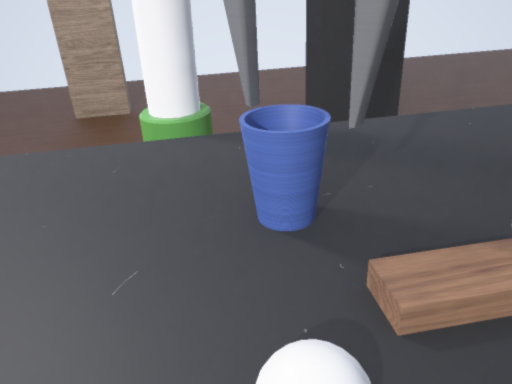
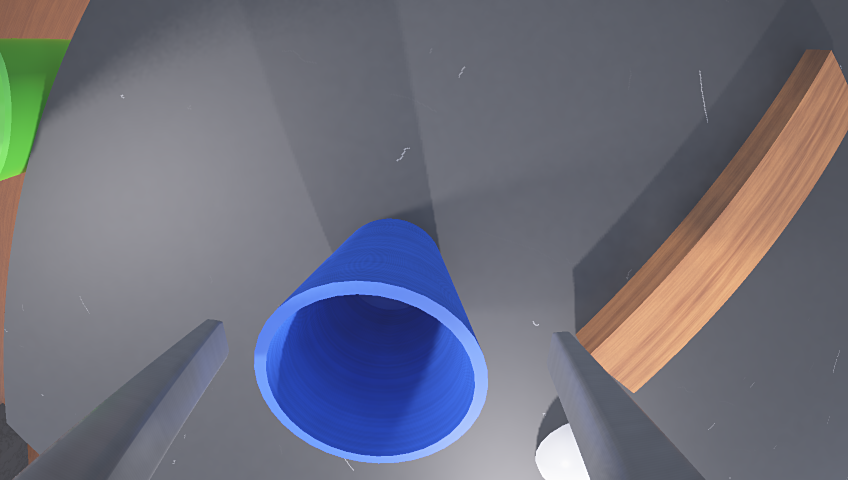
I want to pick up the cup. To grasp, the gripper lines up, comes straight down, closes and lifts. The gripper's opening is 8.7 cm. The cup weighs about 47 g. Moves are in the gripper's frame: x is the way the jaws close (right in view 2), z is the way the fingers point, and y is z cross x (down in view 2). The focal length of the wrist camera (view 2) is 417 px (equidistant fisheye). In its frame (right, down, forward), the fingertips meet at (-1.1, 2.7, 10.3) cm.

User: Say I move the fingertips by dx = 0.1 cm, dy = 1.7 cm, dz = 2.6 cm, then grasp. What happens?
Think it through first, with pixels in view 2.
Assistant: Open fingertips: (268, 337) and (524, 346)
Their height above the table: 5.4 cm
Way in: clear.
The fingers overlap it by 2.7 cm from their tips.
Width at the pads: 6.3 cm
Once gripped, the pads press on it head-on.
Weight: about 47 g
Center of mass: (382, 311), 0.5 cm horizontally from the middle of where it's gripped
The pads can hold that.
Answer: It's held firmly, and lifts cleanly.

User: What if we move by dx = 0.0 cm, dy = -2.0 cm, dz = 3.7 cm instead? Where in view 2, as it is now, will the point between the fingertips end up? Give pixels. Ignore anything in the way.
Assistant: (392, 228)

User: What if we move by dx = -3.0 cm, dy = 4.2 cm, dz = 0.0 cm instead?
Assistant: (293, 447)

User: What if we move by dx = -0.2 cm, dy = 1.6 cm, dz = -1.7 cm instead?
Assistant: (368, 436)

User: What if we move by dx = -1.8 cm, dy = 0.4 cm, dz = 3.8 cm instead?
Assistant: (341, 292)

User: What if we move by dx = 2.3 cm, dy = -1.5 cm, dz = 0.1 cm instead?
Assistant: (478, 296)

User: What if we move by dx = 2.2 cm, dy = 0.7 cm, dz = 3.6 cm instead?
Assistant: (456, 305)

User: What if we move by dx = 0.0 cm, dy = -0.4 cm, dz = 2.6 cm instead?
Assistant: (389, 288)
